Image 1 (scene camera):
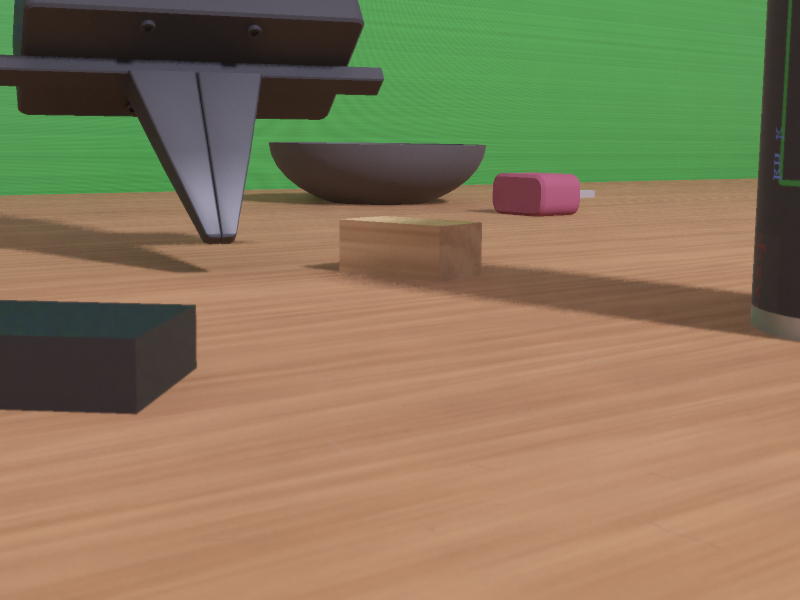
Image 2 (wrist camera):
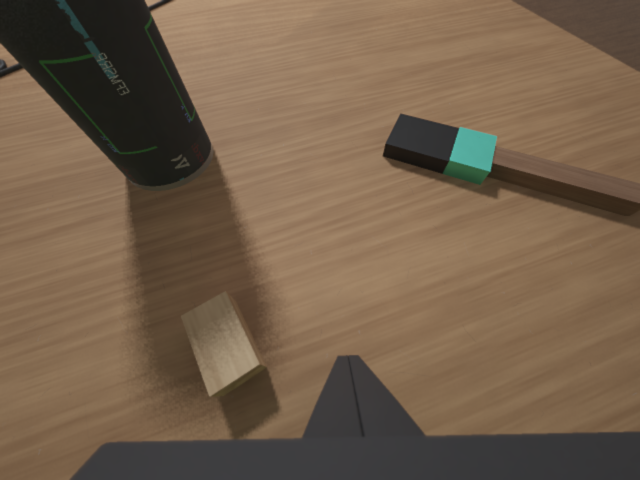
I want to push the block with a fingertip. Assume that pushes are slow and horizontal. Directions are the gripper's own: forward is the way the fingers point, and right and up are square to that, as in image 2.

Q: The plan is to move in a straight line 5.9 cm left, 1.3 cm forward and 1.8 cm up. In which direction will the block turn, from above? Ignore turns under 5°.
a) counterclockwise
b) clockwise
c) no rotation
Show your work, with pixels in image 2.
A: The push goes from (347, 359) to (227, 313).
In image 2, it goes mostly left.
The center of mass is at (224, 341).
The push's line passes above the center of mass.
Pushing left, above the center of mass, turns it counterclockwise.
Answer: a
